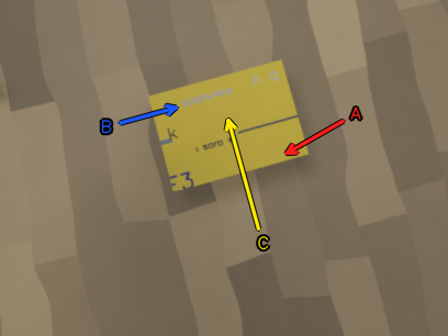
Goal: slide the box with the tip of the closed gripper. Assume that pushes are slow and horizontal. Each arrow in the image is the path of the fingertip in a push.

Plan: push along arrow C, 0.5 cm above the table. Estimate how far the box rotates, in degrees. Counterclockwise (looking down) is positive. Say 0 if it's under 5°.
0
